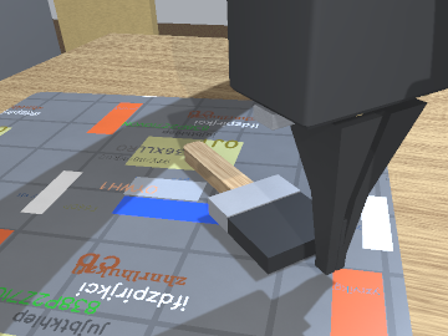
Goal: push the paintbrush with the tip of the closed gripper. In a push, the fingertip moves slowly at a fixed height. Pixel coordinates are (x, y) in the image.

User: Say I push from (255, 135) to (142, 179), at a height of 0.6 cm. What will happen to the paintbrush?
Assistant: It slides, and turns counterclockwise by about 35° (seen from above).

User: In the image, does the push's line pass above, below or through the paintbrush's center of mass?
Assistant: Above it

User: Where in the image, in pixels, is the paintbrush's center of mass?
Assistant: (251, 200)

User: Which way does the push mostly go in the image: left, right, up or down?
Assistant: left
